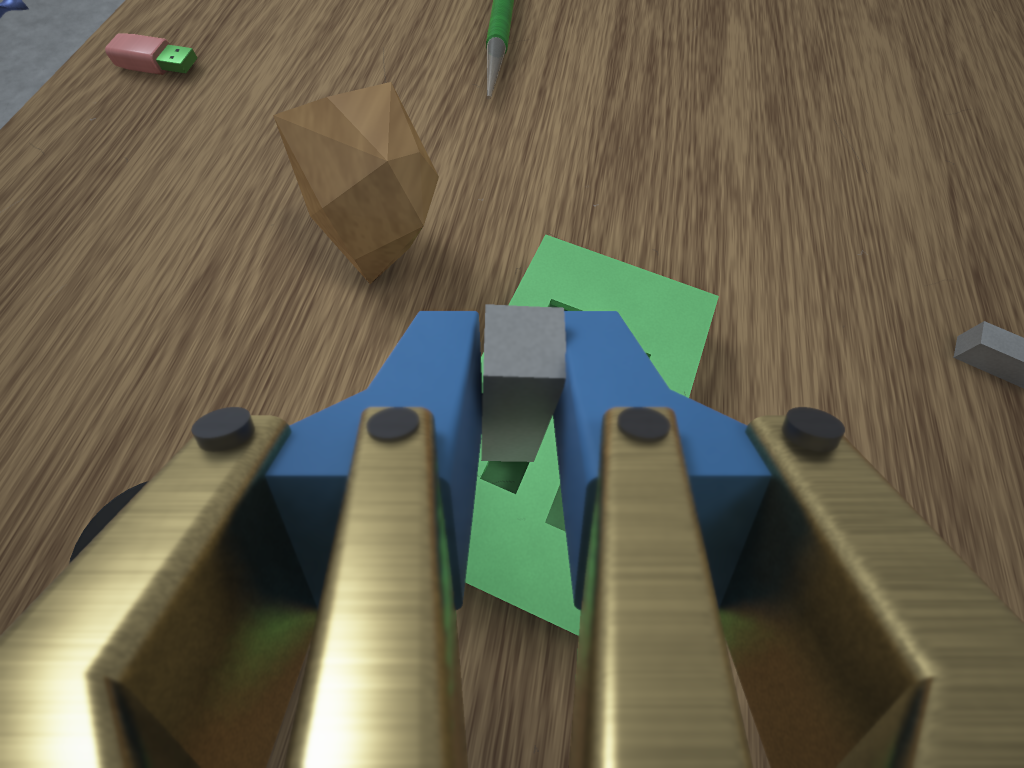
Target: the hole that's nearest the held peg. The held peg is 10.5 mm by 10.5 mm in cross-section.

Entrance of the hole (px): (505, 468)
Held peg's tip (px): (507, 436)
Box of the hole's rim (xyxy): [480, 444, 530, 494]
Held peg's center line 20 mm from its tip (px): (514, 397)
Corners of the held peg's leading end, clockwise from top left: (482, 411), (533, 412), (533, 461), (481, 460)
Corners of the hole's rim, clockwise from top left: (496, 444), (530, 459), (515, 494), (480, 478)
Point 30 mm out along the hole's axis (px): (507, 435)
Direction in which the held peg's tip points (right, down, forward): [-0.08, 0.42, 0.91]

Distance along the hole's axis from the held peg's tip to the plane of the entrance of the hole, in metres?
Hard to tell from nearly end-on: probably 0.0310 to 0.0460 m. A look from the side would help.
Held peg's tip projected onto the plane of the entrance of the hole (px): (505, 479)
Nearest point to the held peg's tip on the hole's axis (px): (508, 422)

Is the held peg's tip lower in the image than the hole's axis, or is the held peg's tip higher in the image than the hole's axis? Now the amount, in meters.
0.0030 m lower

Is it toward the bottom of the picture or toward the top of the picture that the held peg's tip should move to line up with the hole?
Up

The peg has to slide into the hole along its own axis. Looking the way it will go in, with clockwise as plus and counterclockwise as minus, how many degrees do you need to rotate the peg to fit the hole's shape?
+23°

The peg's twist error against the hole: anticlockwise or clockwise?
The twist error is anticlockwise.
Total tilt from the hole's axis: 2°
